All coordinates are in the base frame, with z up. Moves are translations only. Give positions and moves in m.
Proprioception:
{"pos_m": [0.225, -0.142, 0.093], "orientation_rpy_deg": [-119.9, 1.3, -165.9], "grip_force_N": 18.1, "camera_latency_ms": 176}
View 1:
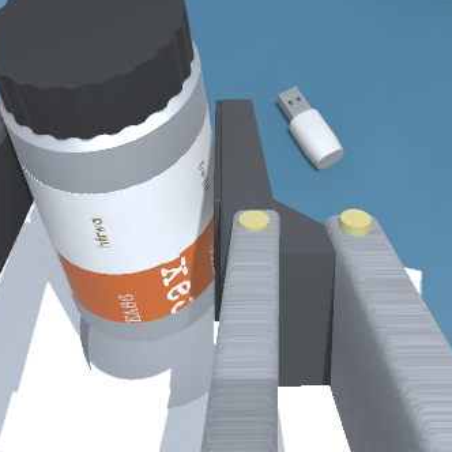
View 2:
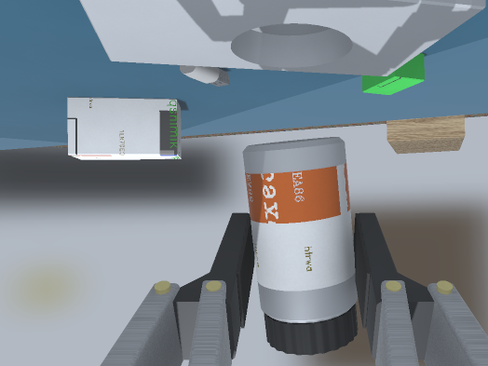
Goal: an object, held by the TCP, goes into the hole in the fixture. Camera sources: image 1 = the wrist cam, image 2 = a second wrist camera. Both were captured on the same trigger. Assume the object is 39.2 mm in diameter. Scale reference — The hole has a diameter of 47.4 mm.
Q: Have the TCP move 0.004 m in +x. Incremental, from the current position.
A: [0.004, 0.000, 0.000]
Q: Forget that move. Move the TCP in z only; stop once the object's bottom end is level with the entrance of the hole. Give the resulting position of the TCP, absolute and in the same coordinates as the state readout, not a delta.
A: [0.225, -0.142, 0.056]
